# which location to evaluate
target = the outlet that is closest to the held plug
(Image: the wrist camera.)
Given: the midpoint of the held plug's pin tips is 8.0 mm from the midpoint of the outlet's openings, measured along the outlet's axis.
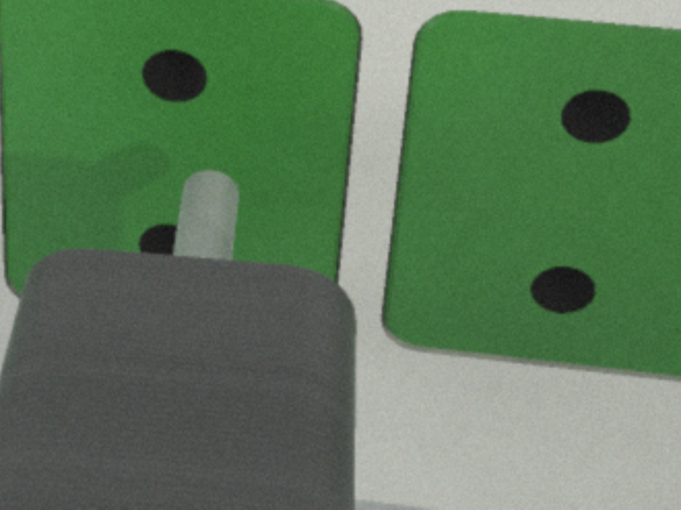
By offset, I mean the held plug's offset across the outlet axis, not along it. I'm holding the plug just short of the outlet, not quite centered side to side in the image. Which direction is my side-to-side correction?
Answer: Leftward.
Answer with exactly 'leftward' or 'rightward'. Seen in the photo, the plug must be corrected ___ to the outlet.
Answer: leftward
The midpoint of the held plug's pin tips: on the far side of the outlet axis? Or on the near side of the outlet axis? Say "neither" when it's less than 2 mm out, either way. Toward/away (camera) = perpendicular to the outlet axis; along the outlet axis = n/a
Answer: Far side
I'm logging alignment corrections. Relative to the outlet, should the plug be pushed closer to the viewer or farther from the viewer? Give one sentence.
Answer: It should be pushed closer to the viewer.
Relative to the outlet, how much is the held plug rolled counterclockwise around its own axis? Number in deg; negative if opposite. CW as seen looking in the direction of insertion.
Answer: 2
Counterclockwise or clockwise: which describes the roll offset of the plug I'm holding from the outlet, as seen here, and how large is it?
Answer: Counterclockwise, 2°.
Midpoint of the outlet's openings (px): (171, 164)
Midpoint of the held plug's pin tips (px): (211, 276)
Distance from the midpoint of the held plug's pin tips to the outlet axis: 6 mm
